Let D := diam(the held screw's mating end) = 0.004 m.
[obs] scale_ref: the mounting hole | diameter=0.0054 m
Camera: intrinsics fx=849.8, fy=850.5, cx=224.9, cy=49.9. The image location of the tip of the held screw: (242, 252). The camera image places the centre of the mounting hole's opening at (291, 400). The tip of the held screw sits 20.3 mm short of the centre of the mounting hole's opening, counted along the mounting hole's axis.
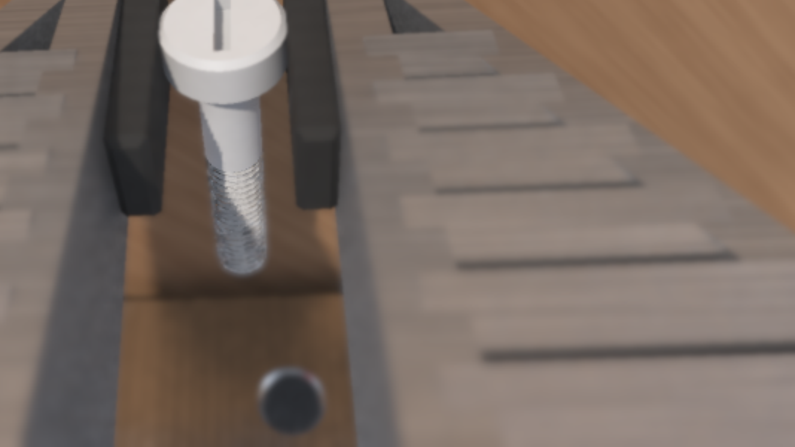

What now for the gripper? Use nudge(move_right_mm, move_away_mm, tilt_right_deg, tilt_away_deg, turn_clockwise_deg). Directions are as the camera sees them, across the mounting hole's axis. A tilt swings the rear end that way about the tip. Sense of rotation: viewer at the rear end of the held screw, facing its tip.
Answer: nudge(3.4, -2.8, 0, 0, 0)
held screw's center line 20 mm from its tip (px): (226, 71)
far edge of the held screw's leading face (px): (241, 230)
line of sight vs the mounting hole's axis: 24°
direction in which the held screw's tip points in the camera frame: [0.06, 0.72, 0.69]
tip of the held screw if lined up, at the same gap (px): (289, 282)
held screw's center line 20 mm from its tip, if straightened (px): (226, 71)
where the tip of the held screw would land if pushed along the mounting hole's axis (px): (253, 372)
